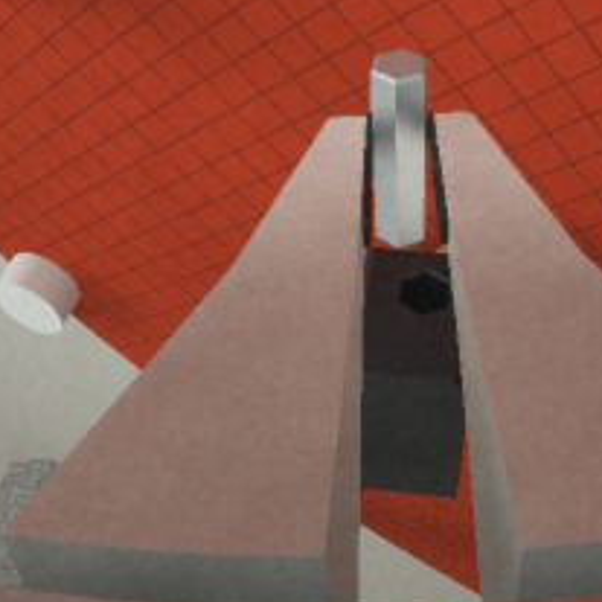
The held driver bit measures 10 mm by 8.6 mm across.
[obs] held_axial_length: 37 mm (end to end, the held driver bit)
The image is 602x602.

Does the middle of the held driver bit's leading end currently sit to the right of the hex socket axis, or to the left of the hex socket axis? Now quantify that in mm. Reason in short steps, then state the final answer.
Tip at [401, 230], hex socket at [425, 292]
Gap along the axis ≈ 11.7 mm
Pushed straight in, it lands at [402, 270]
Its miss has a component of 22.1 px to the left
Scale that way ≈ 5.23 px/mm
Offset = 22.1 / 5.23 = 4.2 mm
Answer: 4.2 mm left
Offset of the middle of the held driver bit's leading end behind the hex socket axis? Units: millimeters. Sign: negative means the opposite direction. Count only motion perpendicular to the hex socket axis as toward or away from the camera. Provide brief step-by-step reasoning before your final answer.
Tip at [401, 230], hex socket at [425, 292]
Gap along the axis ≈ 11.7 mm
Pushed straight in, it lands at [402, 270]
Its miss has a component of 22.1 px away from the viewer
Scale that way ≈ 4.04 px/mm
Offset = 22.1 / 4.04 = 5.5 mm
Answer: 5.5
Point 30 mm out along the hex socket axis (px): [424, 181]
